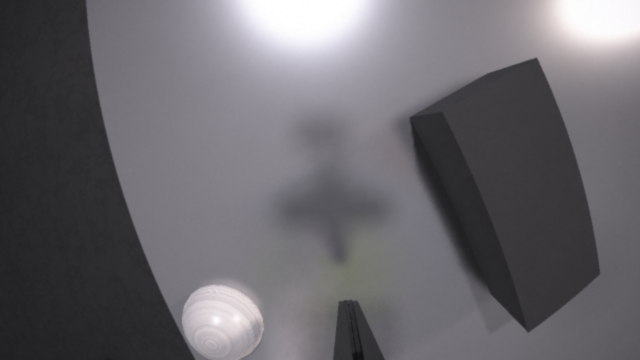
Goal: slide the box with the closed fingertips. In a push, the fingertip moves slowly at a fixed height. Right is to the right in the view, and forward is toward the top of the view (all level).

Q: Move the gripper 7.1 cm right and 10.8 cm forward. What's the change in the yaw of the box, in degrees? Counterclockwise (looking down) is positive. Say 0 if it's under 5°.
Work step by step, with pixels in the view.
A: The push goes from [347, 306] to [510, 63].
In the view, it goes mostly up.
The center of mass is at [517, 198]. Projected to the push's height, it's at [524, 201].
The push's line passes left of the center of mass.
Pushing up, left of the center of mass, turns it clockwise.
Answer: -37

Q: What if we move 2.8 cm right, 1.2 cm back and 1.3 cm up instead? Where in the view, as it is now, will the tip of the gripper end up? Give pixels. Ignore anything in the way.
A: [413, 341]

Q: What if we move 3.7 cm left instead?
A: [263, 305]
